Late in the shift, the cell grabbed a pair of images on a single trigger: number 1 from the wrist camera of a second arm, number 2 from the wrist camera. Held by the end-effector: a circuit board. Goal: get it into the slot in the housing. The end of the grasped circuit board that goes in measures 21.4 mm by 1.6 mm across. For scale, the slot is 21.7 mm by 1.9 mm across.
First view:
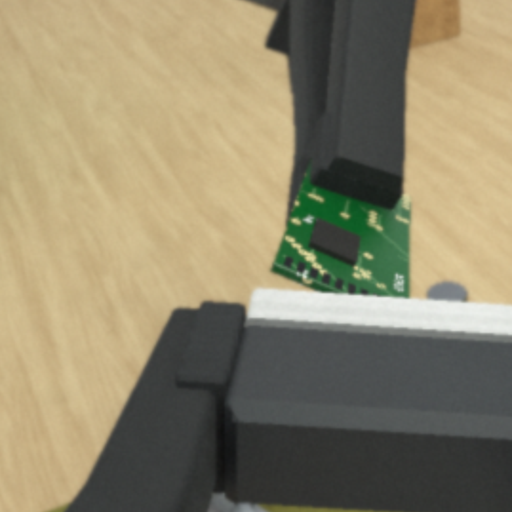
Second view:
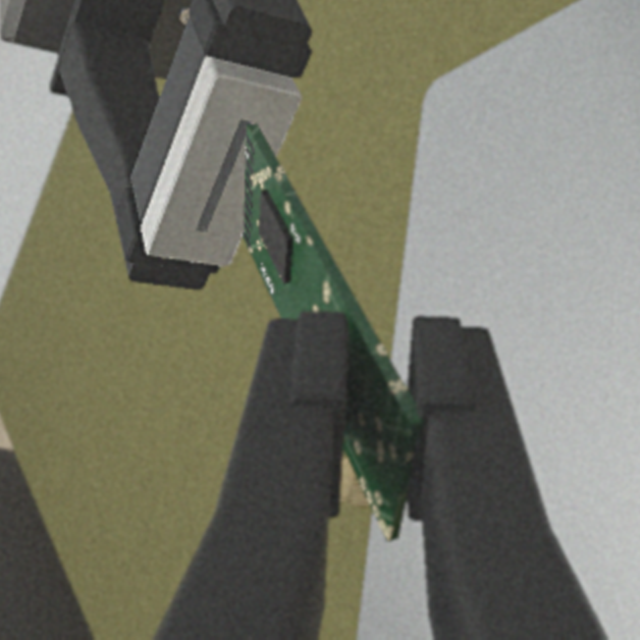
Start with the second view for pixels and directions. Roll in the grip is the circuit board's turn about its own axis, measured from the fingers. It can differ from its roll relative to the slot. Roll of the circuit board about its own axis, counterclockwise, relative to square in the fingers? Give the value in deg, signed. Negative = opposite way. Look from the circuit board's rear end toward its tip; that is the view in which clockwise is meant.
-3.2

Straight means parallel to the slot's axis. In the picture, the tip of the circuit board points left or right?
left

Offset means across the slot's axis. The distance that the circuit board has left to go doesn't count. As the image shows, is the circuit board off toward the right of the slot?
Yes

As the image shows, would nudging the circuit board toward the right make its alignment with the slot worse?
Yes

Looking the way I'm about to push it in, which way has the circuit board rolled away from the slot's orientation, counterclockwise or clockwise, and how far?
Counterclockwise, 20.1°.

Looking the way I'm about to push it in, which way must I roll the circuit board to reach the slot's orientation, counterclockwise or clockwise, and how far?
Clockwise, 20.1°.

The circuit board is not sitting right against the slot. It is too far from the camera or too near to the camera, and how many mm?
Too near to the camera, by 5 mm.

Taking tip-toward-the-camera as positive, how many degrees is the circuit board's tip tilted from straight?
5.8 degrees
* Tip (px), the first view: (340, 296)
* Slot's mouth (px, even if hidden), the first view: (381, 342)
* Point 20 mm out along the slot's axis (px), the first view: (382, 265)
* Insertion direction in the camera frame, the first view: [-0.01, 0.42, -0.91]
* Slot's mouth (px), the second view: (222, 177)
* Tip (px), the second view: (249, 182)
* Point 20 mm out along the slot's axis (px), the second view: (249, 254)
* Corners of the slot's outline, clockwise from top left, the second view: (240, 119), (252, 121), (206, 232), (194, 230)
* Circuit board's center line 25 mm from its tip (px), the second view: (308, 297)
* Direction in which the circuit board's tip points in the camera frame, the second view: [-0.40, -0.57, 0.71]
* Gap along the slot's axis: 10 mm
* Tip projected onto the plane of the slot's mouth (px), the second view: (235, 145)
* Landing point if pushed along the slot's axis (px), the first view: (336, 339)

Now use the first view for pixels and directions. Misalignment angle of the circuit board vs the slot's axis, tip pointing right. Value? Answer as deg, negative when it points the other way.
-1.9

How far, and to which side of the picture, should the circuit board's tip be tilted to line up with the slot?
1.9° to the right
